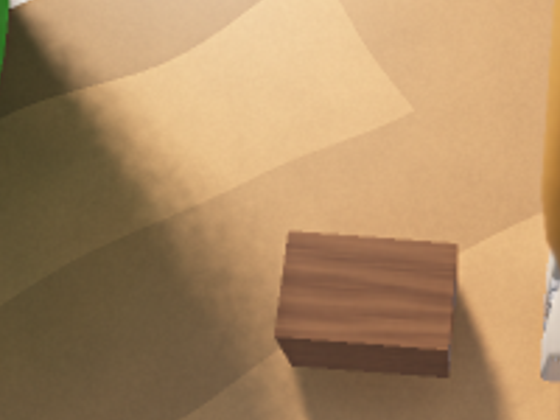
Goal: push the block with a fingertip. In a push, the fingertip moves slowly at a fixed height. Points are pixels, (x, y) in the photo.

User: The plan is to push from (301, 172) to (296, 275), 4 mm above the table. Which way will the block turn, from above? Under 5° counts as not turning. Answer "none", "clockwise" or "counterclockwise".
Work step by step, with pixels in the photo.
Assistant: In the photo, it goes mostly down.
The center of mass is at (371, 306). Projected to the push's height, it's at (373, 315).
The push's line passes left of the center of mass.
Pushing down, left of the center of mass, turns it counterclockwise.
Answer: counterclockwise
